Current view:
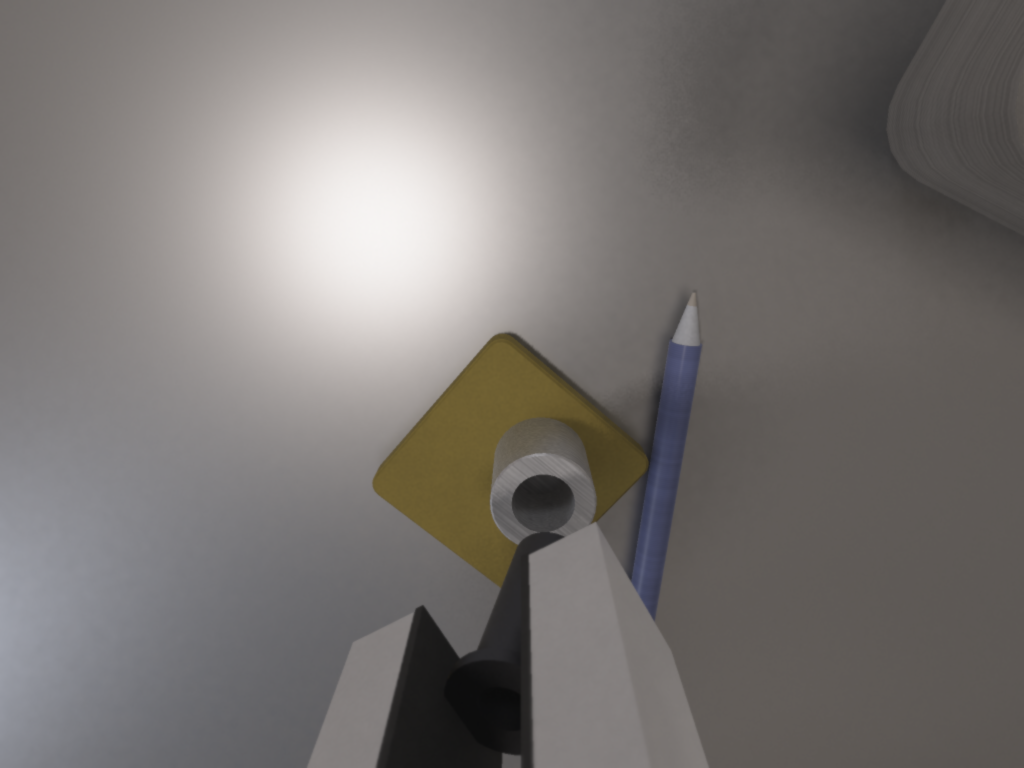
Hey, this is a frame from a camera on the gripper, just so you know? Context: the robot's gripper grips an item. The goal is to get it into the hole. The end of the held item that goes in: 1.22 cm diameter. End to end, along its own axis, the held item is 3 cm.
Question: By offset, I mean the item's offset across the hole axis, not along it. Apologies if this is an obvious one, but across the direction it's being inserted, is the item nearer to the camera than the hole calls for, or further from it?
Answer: nearer
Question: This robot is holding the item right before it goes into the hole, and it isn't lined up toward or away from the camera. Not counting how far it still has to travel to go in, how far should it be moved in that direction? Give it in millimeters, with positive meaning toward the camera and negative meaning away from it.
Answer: -1 mm
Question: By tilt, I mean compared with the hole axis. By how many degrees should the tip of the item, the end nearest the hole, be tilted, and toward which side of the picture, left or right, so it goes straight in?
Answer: 14° to the left
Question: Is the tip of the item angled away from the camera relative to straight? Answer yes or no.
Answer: no
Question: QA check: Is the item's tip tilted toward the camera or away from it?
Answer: The tip is tilted 7° toward the camera.
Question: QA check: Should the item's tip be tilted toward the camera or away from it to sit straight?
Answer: The tip should be tilted 7° away from the camera.
